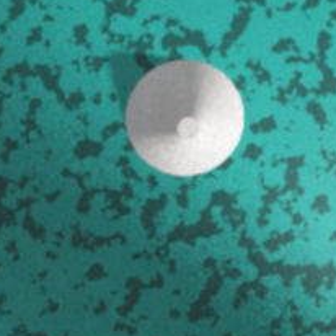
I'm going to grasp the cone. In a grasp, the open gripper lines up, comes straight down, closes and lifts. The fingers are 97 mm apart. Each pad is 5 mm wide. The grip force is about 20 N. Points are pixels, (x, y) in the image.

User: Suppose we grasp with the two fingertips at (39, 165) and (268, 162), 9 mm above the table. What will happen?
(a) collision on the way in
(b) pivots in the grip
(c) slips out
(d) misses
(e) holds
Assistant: d
